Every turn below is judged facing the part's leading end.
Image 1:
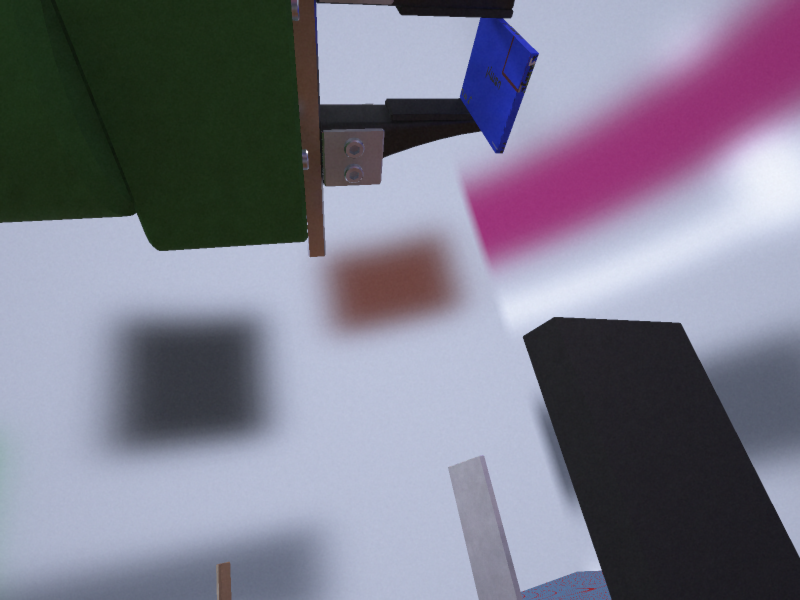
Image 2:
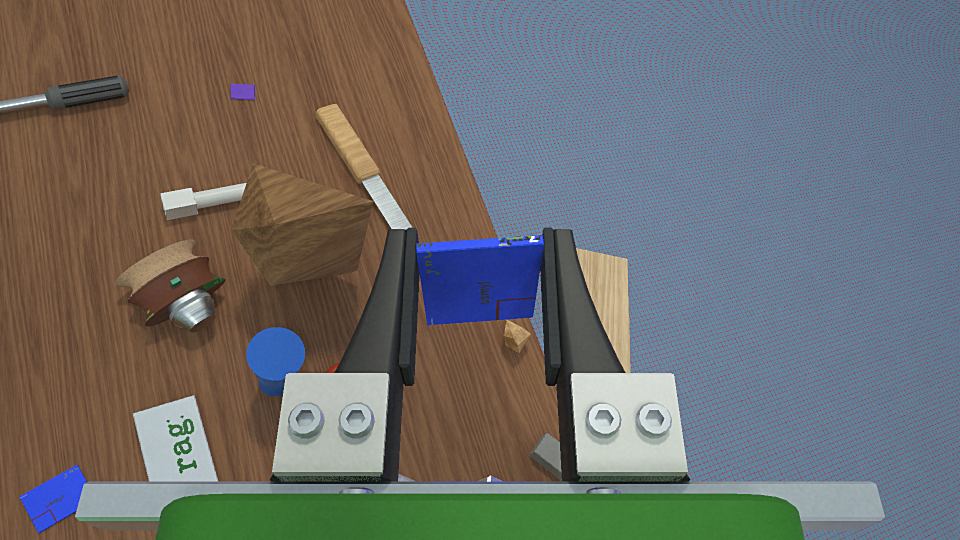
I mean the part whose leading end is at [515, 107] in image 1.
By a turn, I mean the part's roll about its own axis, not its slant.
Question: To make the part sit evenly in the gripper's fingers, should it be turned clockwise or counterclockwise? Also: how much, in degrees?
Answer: 5° counterclockwise
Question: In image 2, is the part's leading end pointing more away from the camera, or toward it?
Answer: Away
